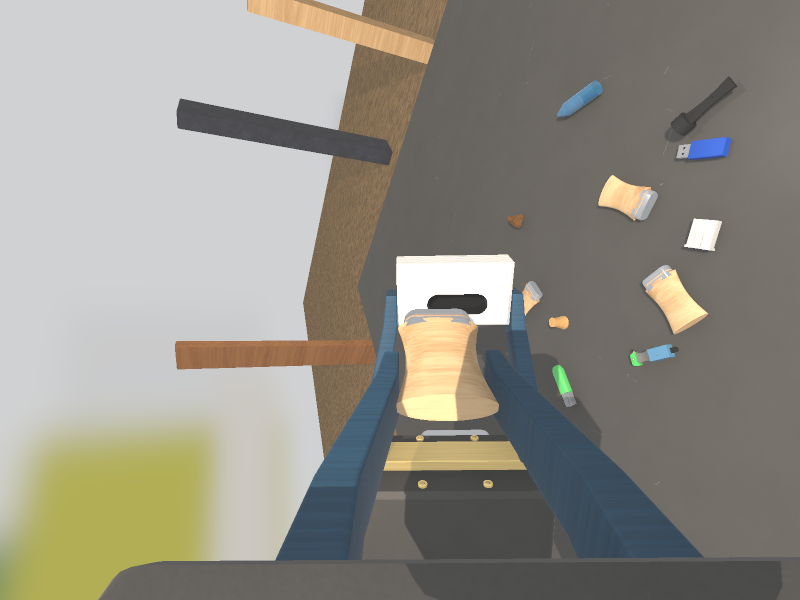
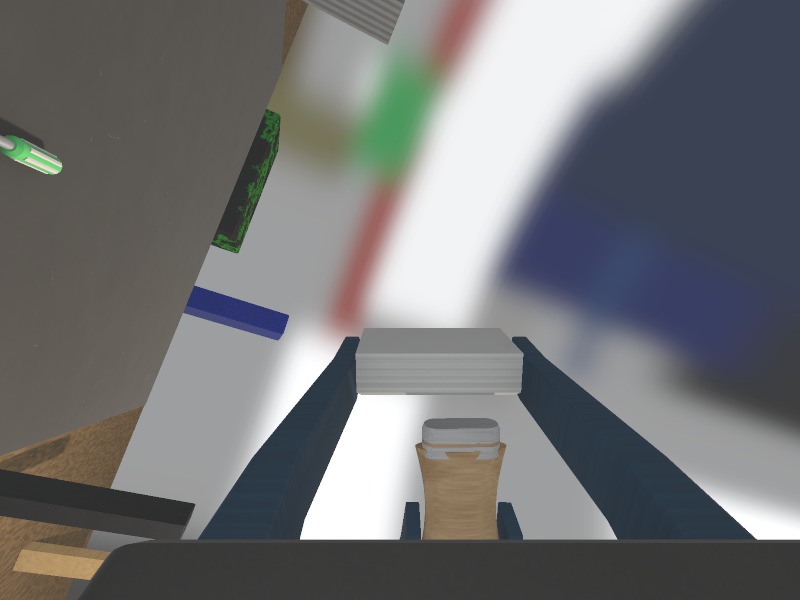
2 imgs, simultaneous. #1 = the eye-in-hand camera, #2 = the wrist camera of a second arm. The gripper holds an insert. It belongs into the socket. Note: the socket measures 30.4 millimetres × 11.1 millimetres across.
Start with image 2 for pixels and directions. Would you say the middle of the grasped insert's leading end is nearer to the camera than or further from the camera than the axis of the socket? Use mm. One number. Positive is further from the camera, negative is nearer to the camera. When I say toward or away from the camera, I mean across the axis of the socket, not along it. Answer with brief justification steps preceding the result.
Image 2: tip at (460, 423), socket at (431, 383)
Image 1: tip at (436, 318), socket at (457, 304)
Let g be the gap along the axis, d the offset away from image 2's camera, and s the offset to the right in image 2
s ≈ 11.4 mm
In image 2 it looks 14.8 mm out along the axis: 0.92 g - 0.38 d + 0.02 s = 14.8
In image 1 it looks 3.4 mm out along the axis: 0.4 g - 0.9 d - 0.17 s = 3.4
Solving: g = 16.4 mm, d = 1.4 mm
Final answer: 1.4

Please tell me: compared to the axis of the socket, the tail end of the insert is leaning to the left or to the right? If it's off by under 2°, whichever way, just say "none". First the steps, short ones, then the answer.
Tip at (460, 423)
30 mm back along its center line: (460, 496)
If it were straight, that would be at (458, 492)
The difference has a component of 1.7 px to the right
At about 2.54 px/mm, that's 1.7 / 2.54 = 0.7 mm
Its tail end leans asin(0.7 / 30) = 1° that way, so its tip points to the left
Final answer: none

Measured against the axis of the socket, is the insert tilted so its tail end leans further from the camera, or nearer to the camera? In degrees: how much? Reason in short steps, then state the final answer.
Tip at (460, 423)
30 mm back along its center line: (460, 496)
If it were straight, that would be at (458, 492)
The difference has a component of 4.9 px nearer to the camera
At about 1.65 px/mm, that's 4.9 / 1.65 = 3.0 mm
Its tail end leans asin(3.0 / 30) = 6° that way, so its tip points further from the camera
Final answer: nearer, 6°

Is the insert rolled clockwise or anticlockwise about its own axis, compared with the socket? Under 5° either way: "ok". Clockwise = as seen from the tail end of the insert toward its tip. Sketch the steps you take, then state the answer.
Across its tip, its midline runs from (424, 423) to (497, 422)
Matched to the socket, that would run from (424, 423) to (497, 422)
So it's rolled about 0°
Final answer: ok

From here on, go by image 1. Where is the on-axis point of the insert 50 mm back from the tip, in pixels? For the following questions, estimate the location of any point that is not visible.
(445, 389)

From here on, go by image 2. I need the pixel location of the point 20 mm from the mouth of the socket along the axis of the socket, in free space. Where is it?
(430, 431)

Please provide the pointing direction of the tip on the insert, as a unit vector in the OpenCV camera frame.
[-0.01, -1.00, -0.09]

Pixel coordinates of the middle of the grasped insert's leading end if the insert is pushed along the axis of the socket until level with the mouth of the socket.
(462, 383)

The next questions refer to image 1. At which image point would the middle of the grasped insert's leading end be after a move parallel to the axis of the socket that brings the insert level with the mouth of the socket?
(434, 304)
